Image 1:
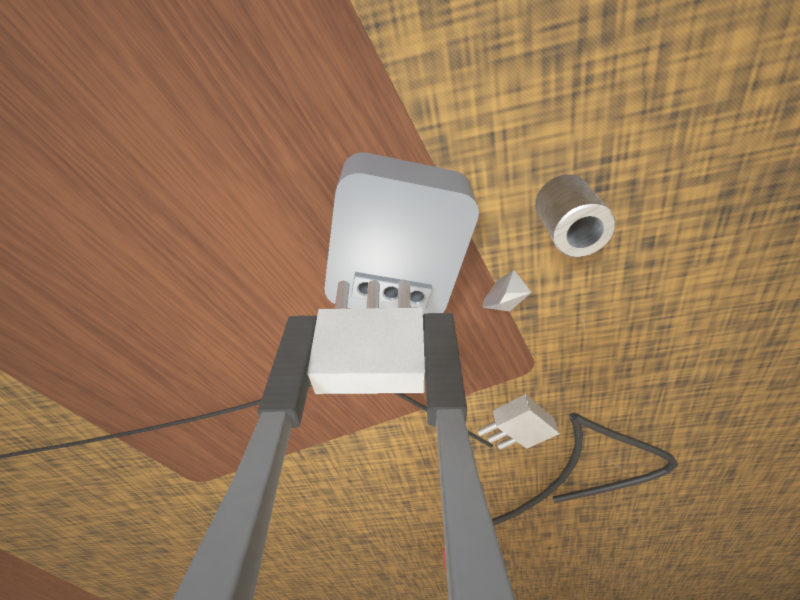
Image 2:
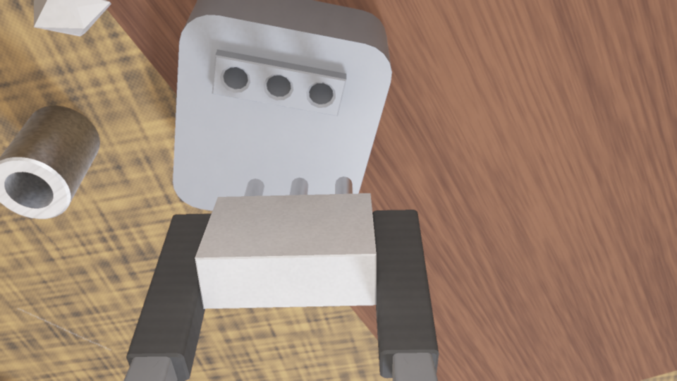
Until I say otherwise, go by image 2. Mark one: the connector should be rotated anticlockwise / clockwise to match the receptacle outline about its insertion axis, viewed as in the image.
clockwise
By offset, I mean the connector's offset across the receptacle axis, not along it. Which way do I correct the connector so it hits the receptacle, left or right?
left
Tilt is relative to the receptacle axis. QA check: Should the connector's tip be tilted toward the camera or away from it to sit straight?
The tip should be tilted 10.6° toward the camera.
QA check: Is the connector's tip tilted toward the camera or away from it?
The tip is tilted 10.6° away from the camera.
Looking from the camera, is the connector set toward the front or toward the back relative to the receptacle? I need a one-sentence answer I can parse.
It is set toward the back.
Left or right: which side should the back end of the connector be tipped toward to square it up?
Right
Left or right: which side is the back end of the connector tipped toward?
Left
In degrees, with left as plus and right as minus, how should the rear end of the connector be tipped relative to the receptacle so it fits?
-1.5°
